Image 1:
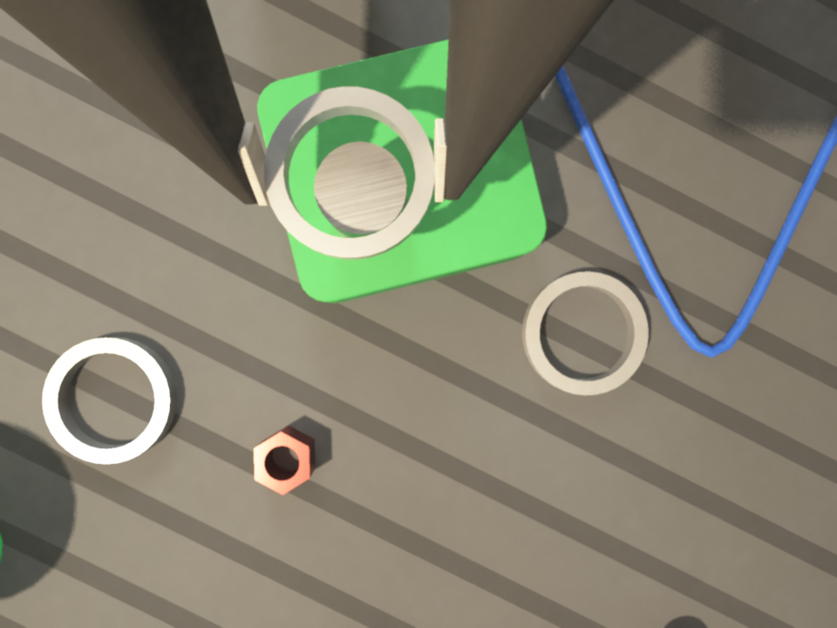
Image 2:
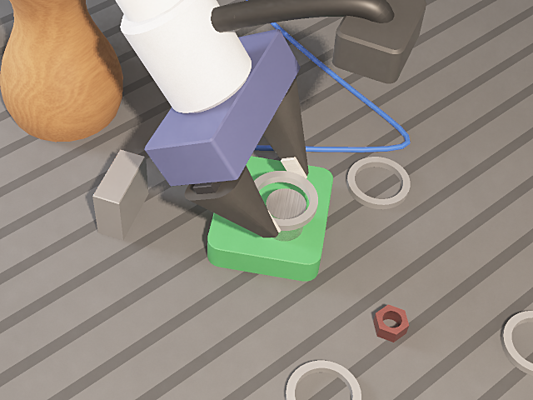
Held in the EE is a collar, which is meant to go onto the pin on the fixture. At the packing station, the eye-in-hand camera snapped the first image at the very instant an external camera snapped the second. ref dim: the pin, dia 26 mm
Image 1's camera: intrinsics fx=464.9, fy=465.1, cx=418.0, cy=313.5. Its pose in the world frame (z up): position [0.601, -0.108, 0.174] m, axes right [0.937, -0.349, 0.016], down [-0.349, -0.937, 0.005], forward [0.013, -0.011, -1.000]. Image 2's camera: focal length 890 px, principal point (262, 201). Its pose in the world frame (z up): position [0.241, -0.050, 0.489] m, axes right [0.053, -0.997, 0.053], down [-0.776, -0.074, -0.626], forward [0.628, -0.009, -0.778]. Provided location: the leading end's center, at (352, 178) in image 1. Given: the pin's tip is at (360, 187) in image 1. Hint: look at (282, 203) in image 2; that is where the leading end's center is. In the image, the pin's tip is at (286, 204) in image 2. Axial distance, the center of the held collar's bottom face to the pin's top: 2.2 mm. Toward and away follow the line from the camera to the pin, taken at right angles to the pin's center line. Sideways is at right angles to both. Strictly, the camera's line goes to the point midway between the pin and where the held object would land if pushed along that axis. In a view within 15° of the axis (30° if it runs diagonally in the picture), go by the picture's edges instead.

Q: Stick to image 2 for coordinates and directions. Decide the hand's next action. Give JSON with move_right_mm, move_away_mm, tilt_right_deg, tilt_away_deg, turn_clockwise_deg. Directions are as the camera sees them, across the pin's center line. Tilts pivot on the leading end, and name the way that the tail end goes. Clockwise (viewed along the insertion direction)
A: {"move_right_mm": 2.7, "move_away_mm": 1.3, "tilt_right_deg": 0, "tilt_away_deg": 0, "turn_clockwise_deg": 0}

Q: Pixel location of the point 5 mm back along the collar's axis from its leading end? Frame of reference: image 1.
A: (349, 172)

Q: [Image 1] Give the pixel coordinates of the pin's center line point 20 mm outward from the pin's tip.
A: (351, 165)

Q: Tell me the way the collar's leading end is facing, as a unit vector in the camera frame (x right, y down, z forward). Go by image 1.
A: [-0.02, -0.01, 1.00]

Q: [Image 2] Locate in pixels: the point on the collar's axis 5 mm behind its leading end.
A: (282, 198)

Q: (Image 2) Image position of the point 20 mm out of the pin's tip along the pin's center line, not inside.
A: (288, 184)

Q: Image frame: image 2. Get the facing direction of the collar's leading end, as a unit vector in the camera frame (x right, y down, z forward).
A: [-0.05, 0.63, 0.78]

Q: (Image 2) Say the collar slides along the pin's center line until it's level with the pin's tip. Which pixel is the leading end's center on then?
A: (281, 205)

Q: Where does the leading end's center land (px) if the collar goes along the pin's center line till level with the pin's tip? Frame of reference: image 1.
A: (353, 180)
